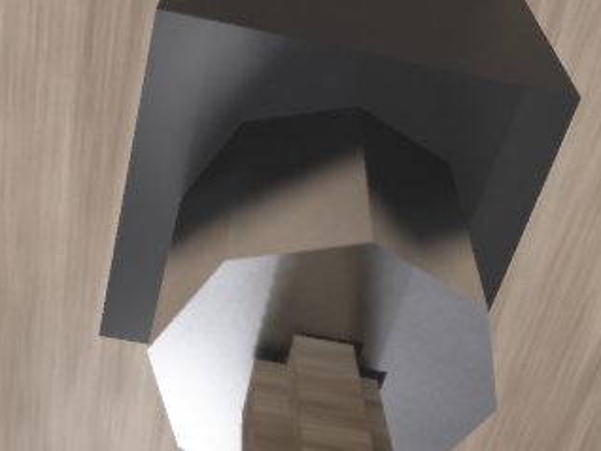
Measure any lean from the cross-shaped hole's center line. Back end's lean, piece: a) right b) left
a
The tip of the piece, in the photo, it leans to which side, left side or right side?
left
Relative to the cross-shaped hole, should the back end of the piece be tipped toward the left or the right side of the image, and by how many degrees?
Toward the left side, 3 degrees
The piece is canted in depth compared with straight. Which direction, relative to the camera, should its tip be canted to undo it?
Toward the camera
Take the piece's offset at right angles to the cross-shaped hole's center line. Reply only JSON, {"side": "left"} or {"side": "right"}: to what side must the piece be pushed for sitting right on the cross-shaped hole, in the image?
{"side": "right"}
